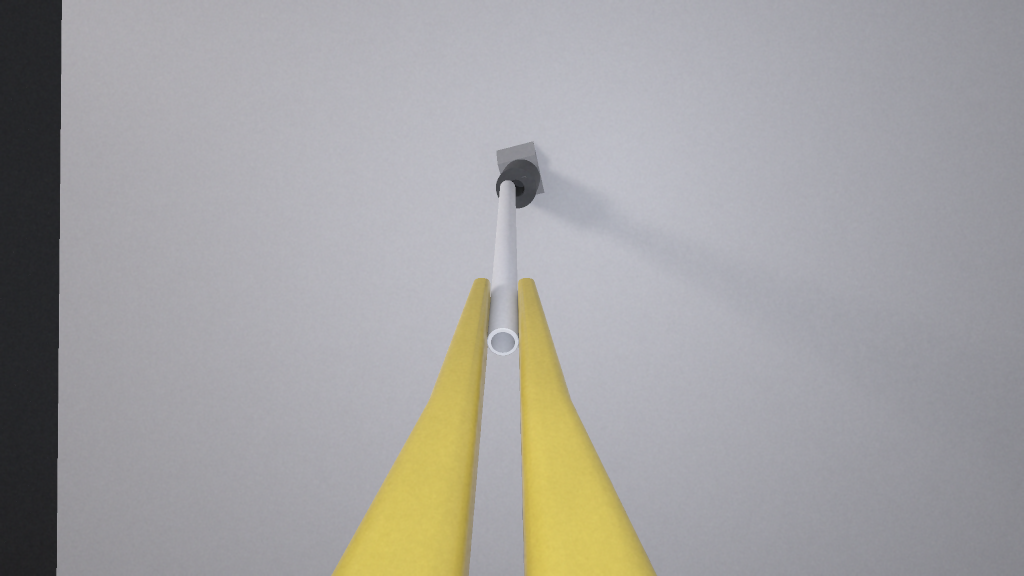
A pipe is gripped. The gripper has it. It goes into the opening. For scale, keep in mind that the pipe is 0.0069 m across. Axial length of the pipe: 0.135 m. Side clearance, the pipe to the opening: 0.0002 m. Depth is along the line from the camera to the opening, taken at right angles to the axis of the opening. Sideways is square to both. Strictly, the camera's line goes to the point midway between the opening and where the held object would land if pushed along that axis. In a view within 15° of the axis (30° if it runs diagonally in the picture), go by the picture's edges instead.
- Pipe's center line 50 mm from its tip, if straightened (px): (488, 220)
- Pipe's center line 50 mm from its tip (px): (506, 221)
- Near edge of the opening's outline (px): (519, 181)
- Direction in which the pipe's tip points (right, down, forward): [0.00, -0.43, 0.90]
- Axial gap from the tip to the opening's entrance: 2.3 mm
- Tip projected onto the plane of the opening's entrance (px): (508, 186)
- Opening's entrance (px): (516, 188)
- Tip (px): (507, 187)
